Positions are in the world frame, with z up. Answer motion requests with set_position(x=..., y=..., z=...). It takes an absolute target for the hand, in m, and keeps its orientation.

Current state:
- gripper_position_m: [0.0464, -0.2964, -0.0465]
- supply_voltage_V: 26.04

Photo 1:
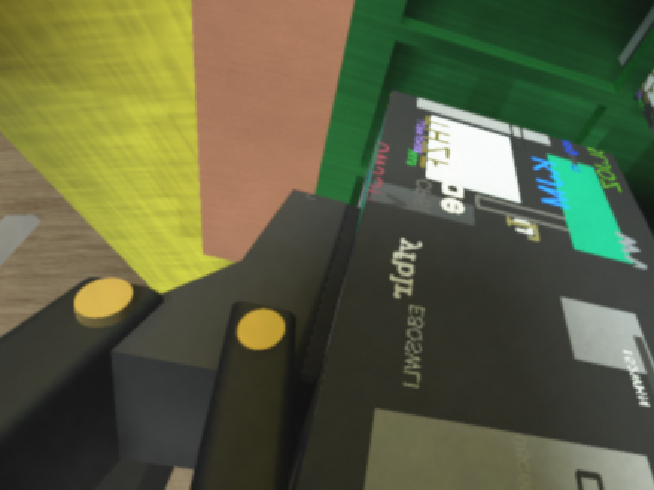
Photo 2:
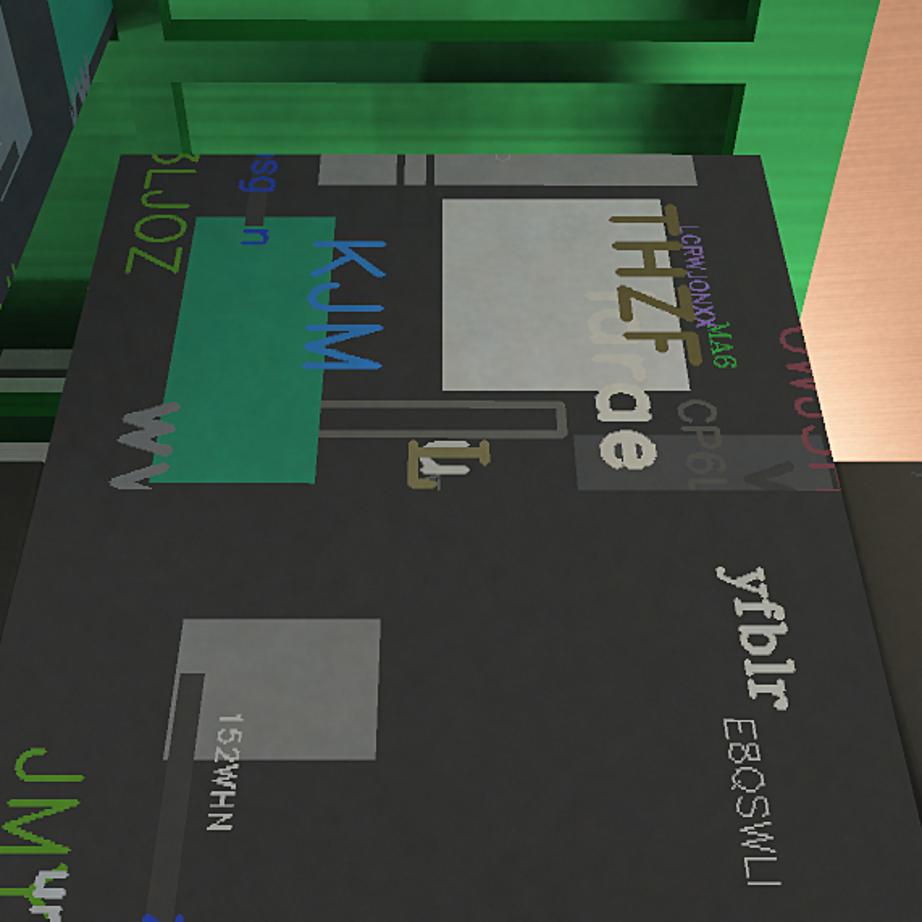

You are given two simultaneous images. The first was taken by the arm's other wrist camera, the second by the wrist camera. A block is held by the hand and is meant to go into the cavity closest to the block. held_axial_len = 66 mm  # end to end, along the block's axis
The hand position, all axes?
[0.0464, -0.2964, -0.0465]
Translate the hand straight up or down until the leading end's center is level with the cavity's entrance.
set_position(x=0.0464, y=-0.2964, z=-0.0589)
